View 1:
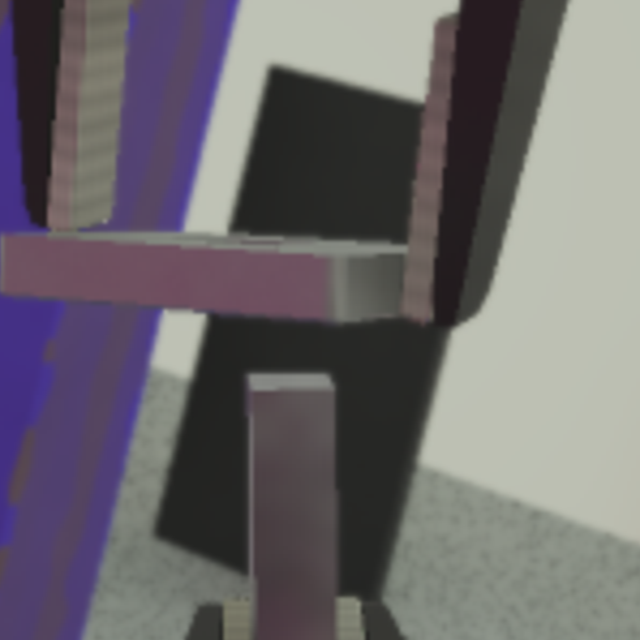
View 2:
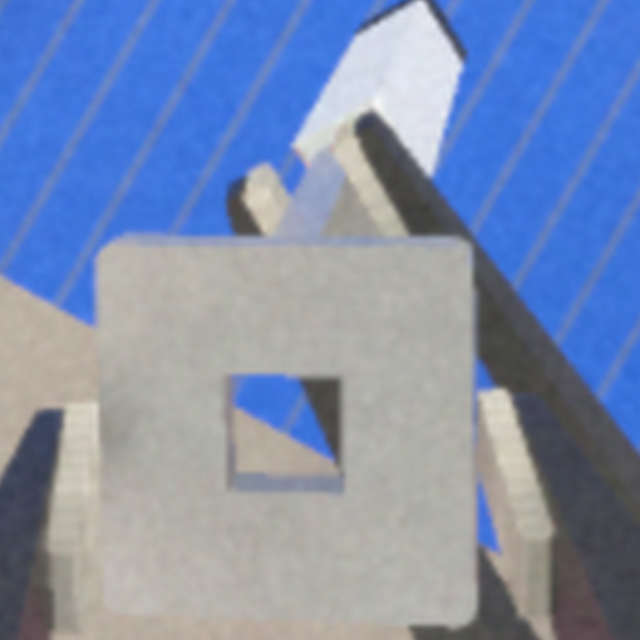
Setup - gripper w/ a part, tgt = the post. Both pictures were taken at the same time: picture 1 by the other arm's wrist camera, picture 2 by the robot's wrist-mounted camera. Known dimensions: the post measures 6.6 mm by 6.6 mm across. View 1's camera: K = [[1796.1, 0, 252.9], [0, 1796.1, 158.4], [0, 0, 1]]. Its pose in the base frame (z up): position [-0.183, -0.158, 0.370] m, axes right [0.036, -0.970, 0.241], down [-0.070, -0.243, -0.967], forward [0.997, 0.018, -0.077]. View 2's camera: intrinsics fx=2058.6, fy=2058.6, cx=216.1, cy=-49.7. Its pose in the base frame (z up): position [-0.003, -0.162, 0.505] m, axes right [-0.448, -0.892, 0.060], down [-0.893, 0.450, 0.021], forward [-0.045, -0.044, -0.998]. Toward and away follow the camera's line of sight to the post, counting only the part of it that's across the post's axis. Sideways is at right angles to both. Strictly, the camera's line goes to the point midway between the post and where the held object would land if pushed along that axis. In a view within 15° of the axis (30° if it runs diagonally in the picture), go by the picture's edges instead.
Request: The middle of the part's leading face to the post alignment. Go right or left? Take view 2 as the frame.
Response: left
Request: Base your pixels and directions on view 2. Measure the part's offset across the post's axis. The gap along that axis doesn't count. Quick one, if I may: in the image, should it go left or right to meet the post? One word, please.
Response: left
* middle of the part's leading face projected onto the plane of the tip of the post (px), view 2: (303, 384)
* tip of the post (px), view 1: (290, 381)
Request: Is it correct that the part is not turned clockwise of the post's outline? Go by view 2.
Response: No
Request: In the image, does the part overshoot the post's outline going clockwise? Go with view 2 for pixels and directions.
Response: Yes.
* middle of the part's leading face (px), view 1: (246, 301)
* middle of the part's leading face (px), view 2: (291, 417)
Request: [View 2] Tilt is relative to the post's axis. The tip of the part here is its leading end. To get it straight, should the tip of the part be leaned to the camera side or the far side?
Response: Lean it 5° to the camera side.
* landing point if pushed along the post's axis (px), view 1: (247, 397)
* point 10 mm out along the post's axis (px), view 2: (286, 337)
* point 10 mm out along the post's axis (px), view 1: (288, 258)
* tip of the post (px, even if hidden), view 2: (303, 297)
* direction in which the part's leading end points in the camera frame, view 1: [-0.04, 1.00, -0.01]
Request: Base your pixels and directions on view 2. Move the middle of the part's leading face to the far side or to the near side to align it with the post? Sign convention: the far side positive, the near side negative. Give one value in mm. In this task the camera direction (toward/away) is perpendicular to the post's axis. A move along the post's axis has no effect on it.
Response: -6.7
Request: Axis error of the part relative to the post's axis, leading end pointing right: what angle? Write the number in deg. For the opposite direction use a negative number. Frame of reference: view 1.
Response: -3
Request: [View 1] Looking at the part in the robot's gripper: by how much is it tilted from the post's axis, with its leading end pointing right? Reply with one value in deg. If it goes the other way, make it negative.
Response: -3
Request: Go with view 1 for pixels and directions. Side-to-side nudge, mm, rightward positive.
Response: 3.4 mm
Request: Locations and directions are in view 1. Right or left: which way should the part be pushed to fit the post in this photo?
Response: It should be pushed to the right.
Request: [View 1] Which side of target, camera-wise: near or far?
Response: Near.
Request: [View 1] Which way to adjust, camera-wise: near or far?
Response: Far.
